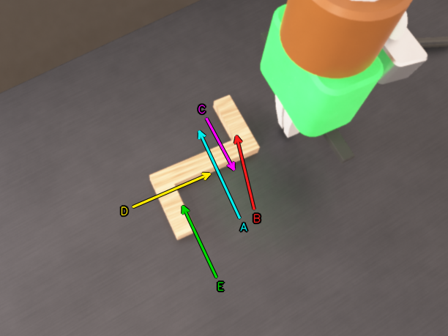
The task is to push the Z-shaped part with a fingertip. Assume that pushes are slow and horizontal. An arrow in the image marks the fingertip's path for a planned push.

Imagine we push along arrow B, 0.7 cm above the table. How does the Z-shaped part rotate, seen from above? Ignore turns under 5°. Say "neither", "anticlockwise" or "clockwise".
anticlockwise
